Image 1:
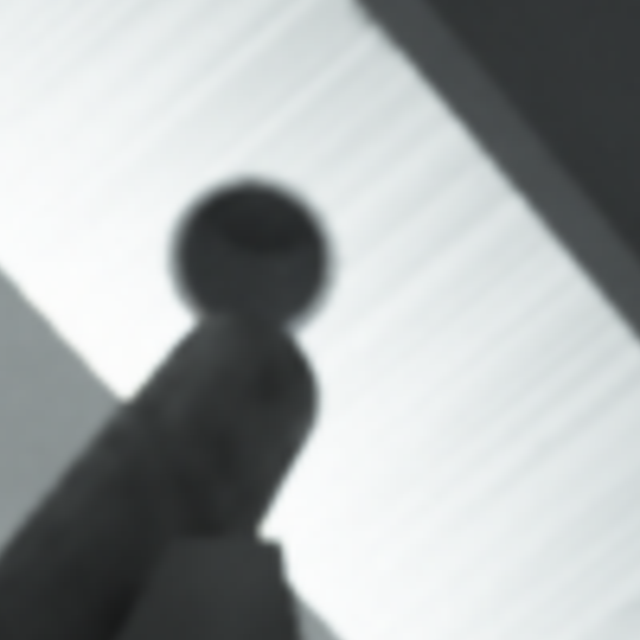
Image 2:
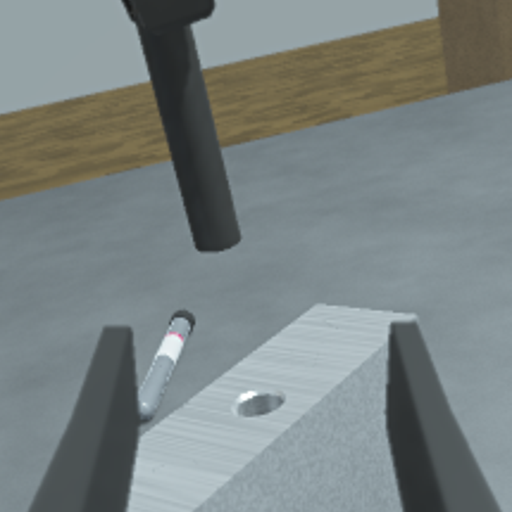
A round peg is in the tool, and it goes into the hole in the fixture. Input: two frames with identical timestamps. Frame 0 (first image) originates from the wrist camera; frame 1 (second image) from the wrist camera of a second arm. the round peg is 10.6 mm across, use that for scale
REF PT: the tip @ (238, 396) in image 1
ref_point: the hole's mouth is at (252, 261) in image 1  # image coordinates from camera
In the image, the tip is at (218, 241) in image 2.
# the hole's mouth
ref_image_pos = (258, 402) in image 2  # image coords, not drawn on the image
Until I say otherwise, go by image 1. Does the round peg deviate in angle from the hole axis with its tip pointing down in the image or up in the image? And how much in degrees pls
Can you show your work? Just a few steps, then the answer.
Tip at (238, 396)
30 mm back along its center line: (150, 529)
If it were straight, that would be at (213, 543)
The difference has a component of 13.9 px up in the image
At about 18.31 px/mm, that's 13.9 / 18.31 = 0.8 mm
Its tail end leans asin(0.8 / 30) = 2° that way, so its tip points down in the image
Answer: 2 degrees down
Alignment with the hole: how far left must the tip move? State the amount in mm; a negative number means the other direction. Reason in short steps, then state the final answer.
Tip at (238, 396), hole at (252, 261)
Gap along the axis ≈ 41.2 mm
Pushed straight in, it lands at (262, 256)
Its miss has a component of 10.7 px right
Scale that way ≈ 13.28 px/mm
Offset = 10.7 / 13.28 = 0.8 mm
Answer: 0.8
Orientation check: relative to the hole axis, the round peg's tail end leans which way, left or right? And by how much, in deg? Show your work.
Tip at (238, 396)
30 mm back along its center line: (150, 529)
If it were straight, that would be at (213, 543)
The difference has a component of 62.8 px left
At about 19.28 px/mm, that's 62.8 / 19.28 = 3.3 mm
Its tail end leans asin(3.3 / 30) = 6° that way, so its tip points right
Answer: 6 degrees left
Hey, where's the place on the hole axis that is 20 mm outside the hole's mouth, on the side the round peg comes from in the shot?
(240, 322)
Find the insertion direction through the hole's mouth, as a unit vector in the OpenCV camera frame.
[-0.07, -0.37, 0.93]
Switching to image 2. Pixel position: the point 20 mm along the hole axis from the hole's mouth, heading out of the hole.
(240, 327)
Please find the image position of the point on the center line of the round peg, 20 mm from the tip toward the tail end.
(197, 157)
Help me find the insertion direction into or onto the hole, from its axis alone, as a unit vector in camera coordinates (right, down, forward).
[0.17, 0.88, 0.45]
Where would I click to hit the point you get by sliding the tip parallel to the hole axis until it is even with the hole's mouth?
(256, 401)
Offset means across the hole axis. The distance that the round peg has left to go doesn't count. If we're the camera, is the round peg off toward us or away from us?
away from us
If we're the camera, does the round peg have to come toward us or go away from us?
toward us
